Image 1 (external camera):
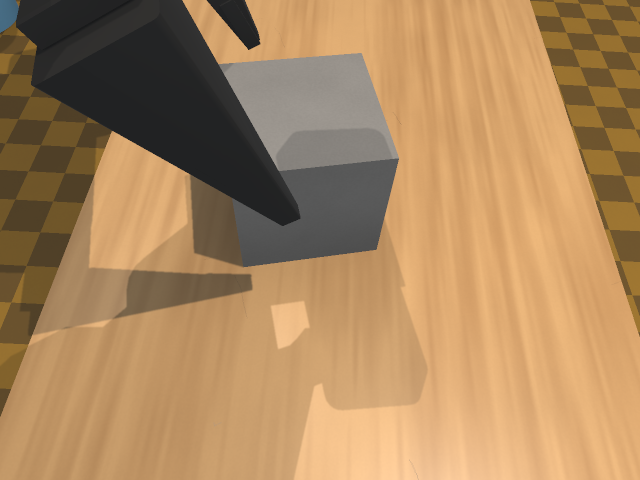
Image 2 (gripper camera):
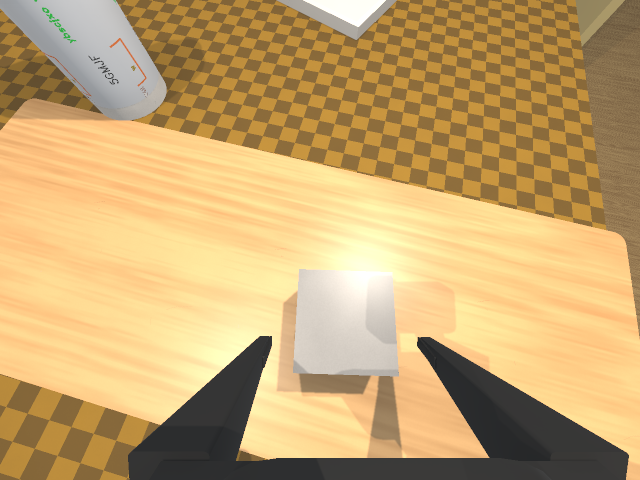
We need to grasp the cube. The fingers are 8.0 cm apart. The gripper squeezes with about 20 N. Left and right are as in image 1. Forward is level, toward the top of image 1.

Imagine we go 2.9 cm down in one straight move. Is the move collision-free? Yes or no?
Yes
